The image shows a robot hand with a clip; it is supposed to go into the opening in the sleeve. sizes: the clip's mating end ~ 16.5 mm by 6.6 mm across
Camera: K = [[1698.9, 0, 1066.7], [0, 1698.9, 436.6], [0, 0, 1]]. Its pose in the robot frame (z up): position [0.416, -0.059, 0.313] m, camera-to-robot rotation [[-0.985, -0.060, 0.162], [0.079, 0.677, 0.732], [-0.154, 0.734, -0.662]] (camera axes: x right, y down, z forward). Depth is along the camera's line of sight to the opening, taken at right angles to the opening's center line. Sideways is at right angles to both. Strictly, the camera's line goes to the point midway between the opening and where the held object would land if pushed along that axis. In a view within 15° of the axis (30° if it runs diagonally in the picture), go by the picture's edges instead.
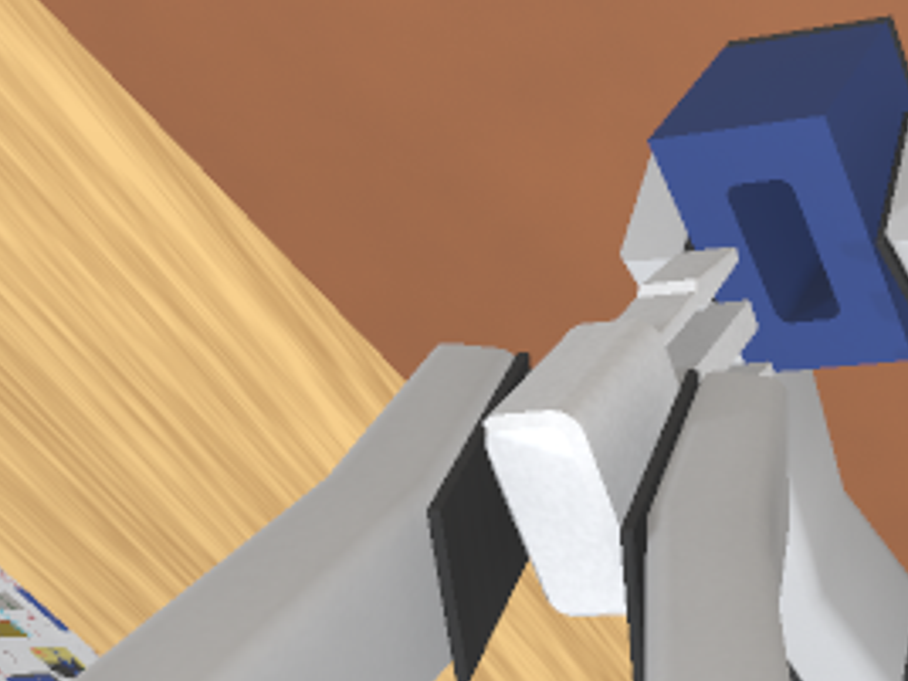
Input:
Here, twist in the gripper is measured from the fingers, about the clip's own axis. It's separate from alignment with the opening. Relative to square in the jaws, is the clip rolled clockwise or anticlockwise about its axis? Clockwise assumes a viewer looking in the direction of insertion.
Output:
anticlockwise
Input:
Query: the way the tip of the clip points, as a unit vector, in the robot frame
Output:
[-0.02, 0.29, -0.96]
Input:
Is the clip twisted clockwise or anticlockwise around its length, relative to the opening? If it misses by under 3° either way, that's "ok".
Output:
ok
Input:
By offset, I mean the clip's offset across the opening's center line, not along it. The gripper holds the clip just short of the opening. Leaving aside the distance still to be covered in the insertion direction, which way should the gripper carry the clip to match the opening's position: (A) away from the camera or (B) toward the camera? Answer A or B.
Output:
B
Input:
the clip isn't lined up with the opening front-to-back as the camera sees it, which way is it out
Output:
back, away from the camera
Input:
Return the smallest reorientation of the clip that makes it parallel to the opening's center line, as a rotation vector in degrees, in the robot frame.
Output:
[-8, 2, 1]
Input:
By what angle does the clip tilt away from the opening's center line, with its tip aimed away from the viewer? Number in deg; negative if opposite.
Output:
7
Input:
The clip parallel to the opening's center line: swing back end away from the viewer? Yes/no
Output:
yes
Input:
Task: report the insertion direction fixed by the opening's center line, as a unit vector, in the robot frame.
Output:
[-0.05, 0.16, -0.99]
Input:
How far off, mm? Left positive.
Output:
2 mm
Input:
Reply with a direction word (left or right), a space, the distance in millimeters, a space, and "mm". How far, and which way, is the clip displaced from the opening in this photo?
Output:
left 2 mm
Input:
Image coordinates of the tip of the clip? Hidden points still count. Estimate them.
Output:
[726, 315]
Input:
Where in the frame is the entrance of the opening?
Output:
[784, 253]
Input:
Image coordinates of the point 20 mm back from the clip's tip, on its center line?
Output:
[650, 409]
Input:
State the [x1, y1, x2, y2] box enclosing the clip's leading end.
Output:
[675, 246, 774, 380]
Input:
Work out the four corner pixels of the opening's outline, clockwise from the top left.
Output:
[722, 186], [789, 177], [843, 318], [779, 324]
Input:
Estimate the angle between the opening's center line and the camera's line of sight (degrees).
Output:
39
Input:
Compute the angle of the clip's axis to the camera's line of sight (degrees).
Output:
35
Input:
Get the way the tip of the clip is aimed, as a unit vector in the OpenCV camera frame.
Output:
[0.19, -0.51, 0.84]
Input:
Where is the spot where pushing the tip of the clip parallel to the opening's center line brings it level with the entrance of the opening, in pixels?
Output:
[764, 256]
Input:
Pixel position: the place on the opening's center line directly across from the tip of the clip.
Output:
[747, 312]
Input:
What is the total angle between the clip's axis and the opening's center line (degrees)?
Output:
8
